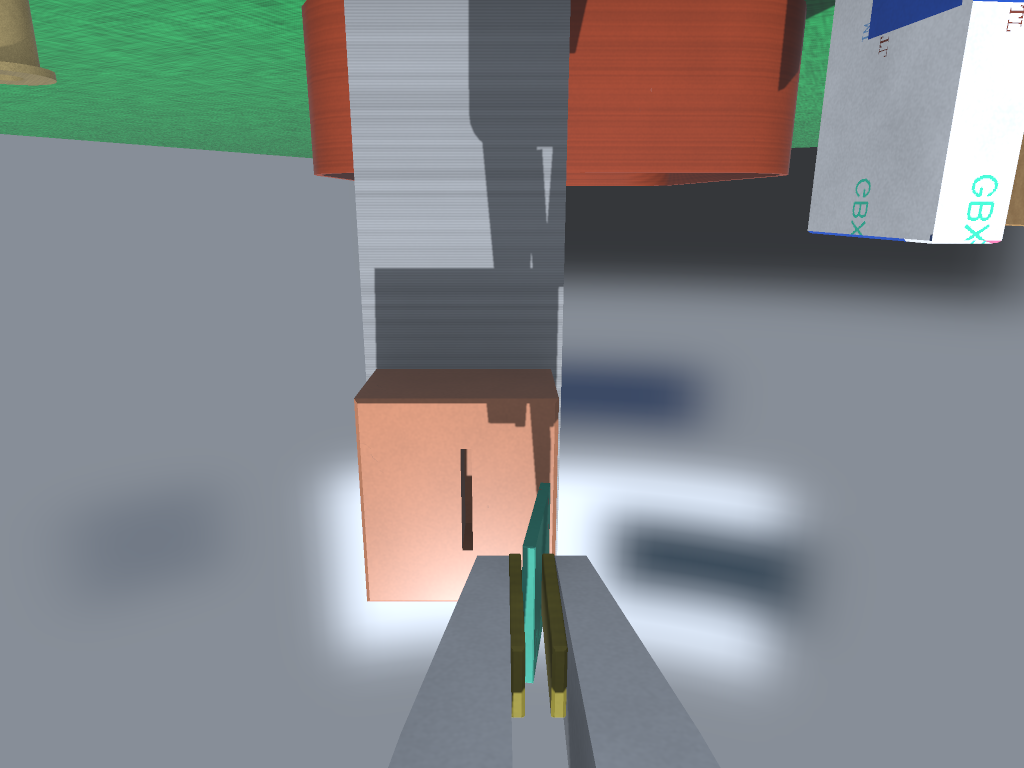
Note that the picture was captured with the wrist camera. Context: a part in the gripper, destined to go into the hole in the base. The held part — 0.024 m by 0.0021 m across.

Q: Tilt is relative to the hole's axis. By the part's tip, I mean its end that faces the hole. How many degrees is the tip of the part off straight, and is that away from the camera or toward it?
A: 6°, away from the camera
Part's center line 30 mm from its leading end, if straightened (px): (555, 627)
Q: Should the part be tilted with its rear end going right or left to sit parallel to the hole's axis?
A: Right
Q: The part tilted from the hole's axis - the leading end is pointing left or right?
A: Right
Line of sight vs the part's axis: 24 deg
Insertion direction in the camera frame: [0.00, -0.27, 0.96]
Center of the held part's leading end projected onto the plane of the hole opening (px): (542, 520)
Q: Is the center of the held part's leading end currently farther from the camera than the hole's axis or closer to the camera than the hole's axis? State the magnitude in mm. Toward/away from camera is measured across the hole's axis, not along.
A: Farther, 4.7 mm
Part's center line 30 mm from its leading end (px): (529, 610)
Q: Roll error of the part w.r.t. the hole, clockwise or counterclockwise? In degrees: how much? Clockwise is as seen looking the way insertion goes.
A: 0 deg
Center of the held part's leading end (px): (544, 537)
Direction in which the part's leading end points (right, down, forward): [0.15, -0.17, 0.98]
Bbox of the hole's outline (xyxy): [460, 449, 473, 550]
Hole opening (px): (466, 500)
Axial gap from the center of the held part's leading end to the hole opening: 7.6 mm
